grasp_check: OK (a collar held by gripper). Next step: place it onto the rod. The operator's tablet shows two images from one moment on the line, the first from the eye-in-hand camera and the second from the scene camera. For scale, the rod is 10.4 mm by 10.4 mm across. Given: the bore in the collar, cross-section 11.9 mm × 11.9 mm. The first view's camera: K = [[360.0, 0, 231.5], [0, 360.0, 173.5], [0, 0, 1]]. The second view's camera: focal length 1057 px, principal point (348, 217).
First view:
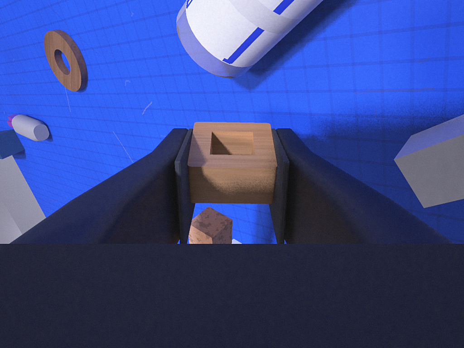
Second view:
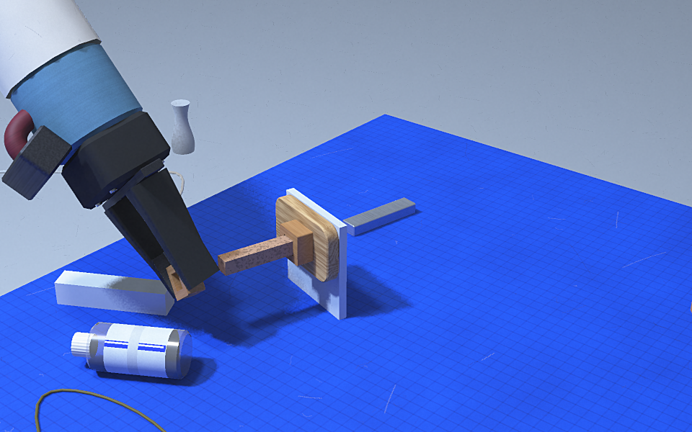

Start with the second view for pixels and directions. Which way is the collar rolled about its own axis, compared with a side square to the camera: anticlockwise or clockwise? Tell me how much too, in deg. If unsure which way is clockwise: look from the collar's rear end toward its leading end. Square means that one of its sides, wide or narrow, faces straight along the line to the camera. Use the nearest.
anticlockwise, 5°
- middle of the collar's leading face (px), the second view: (194, 275)
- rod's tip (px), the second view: (221, 265)
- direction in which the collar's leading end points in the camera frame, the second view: [0.83, -0.25, 0.50]
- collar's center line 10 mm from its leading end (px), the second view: (180, 280)
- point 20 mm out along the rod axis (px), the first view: (208, 172)
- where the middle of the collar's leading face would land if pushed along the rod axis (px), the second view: (218, 268)
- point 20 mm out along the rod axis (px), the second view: (194, 274)
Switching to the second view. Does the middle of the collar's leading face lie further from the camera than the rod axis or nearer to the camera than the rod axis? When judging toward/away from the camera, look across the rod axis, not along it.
further
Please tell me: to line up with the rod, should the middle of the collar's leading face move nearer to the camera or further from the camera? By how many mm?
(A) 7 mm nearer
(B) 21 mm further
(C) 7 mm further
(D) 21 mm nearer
A
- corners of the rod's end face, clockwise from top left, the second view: (217, 255), (225, 262), (225, 275), (218, 269)
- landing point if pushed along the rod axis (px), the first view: (230, 220)
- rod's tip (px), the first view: (210, 221)
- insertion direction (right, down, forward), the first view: [-0.02, 0.79, 0.61]
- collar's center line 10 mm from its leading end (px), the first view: (232, 150)
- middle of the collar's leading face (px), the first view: (231, 178)
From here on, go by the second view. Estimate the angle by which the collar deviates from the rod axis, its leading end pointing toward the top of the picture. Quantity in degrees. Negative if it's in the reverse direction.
0
